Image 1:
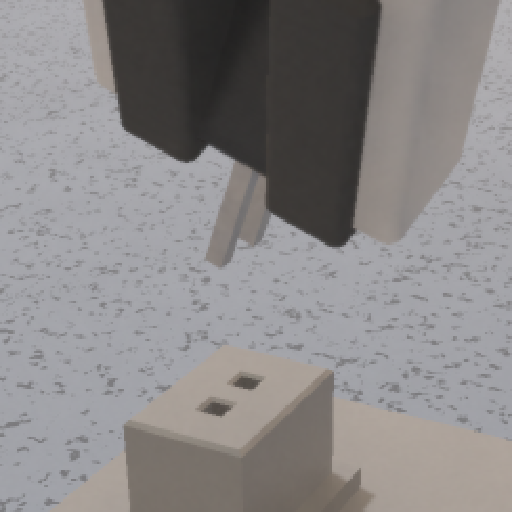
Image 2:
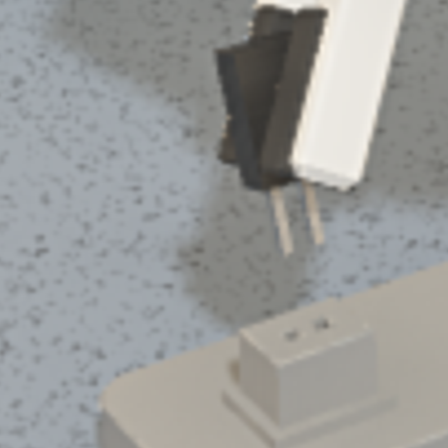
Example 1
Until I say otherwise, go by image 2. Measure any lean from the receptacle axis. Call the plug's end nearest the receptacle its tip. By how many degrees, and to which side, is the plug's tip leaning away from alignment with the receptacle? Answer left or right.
10 degrees, right
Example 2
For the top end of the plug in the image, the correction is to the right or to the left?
right
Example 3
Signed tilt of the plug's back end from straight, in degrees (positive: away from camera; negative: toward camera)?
+17°
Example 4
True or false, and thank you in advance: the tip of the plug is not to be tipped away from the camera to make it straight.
False
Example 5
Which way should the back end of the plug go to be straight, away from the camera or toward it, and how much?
Toward the camera, 17 degrees.
